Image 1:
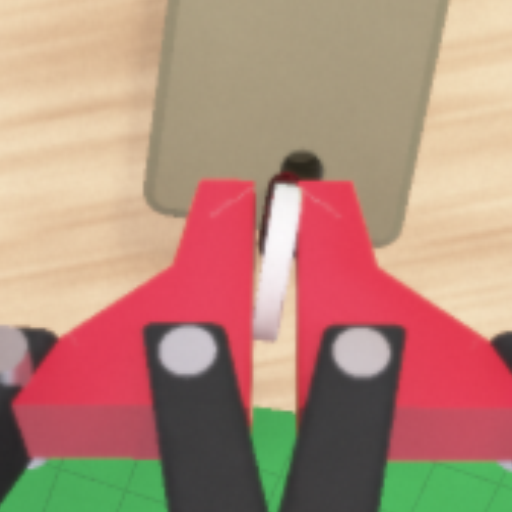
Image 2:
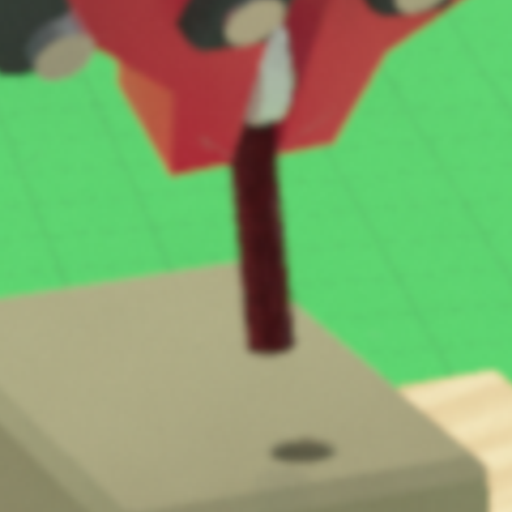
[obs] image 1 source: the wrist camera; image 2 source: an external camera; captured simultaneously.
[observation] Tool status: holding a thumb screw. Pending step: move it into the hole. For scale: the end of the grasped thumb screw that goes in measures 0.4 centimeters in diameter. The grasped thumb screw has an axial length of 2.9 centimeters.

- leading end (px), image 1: (285, 188)
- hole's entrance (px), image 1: (301, 172)
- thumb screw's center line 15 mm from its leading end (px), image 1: (280, 233)
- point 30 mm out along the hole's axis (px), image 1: (307, 261)
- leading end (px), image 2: (271, 347)
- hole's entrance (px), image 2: (302, 450)
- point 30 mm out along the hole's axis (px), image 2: (281, 64)
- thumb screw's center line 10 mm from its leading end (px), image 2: (259, 220)
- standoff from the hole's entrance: 8 mm
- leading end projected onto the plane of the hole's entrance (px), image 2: (277, 453)
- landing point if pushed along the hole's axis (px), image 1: (285, 167)
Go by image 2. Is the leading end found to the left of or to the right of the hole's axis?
left
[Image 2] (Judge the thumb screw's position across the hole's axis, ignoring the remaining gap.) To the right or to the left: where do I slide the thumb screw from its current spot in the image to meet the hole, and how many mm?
To the right, 2 mm
